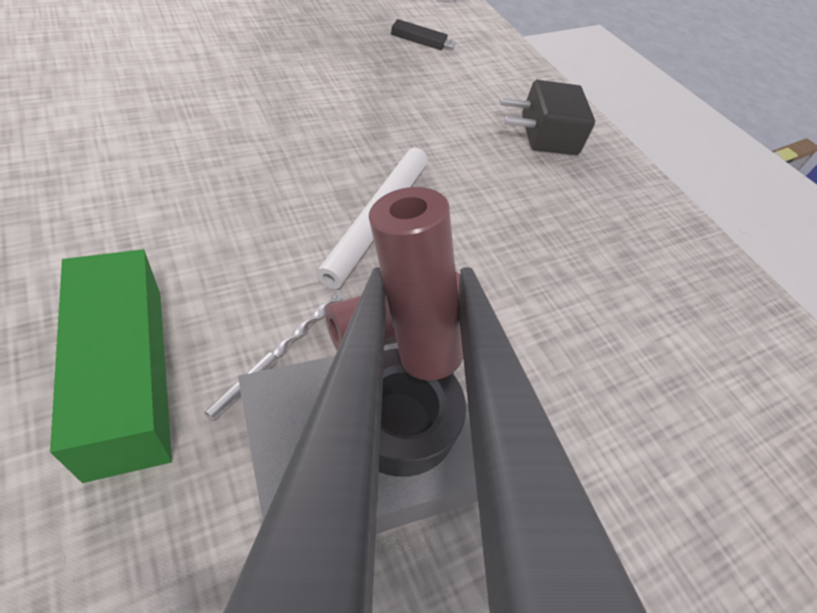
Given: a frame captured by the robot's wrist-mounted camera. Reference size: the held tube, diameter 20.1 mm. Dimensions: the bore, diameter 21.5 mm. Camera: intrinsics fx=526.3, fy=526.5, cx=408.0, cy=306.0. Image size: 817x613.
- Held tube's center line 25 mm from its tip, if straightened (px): (448, 308)
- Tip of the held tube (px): (432, 354)
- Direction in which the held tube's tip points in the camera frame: [0.14, 0.71, 0.69]
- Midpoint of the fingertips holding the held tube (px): (422, 285)
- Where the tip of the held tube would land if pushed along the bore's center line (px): (429, 361)
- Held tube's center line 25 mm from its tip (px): (422, 297)
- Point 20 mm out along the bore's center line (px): (416, 367)
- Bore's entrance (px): (406, 400)
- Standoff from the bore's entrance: 4.5 mm
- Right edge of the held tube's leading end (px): (463, 358)
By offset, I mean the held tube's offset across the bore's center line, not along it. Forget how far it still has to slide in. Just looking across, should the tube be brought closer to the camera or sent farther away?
closer
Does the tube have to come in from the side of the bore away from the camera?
Yes
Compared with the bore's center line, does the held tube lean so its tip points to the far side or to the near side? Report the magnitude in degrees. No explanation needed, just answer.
4 degrees to the near side
